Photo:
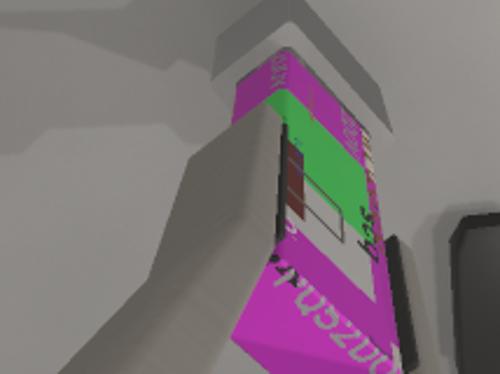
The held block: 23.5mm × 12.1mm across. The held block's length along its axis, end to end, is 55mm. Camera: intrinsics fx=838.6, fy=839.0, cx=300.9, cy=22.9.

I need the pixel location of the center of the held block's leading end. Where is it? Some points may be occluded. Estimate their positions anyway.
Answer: (303, 113)
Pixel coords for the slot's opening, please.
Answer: (303, 112)
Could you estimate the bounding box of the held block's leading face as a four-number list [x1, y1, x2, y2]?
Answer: [236, 49, 368, 172]
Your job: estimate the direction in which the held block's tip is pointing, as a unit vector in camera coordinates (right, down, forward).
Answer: [0.00, -0.39, 0.92]
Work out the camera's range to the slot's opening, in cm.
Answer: 14.9 cm
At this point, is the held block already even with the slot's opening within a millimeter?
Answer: Yes
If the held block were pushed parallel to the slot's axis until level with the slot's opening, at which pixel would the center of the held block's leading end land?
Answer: (303, 111)
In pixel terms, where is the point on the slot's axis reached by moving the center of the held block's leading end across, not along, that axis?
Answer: (303, 114)
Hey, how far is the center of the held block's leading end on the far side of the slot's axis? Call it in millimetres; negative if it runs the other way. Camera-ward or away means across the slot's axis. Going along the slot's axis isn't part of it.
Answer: -0.2
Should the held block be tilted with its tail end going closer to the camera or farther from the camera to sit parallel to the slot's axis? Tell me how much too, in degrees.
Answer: 1.2 degrees closer
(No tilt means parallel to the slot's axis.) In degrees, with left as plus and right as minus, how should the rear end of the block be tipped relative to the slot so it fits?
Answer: -2.4°
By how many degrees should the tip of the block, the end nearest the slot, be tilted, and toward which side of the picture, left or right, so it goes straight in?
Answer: 2.4° to the left
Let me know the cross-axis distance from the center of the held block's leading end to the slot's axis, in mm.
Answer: 0.2
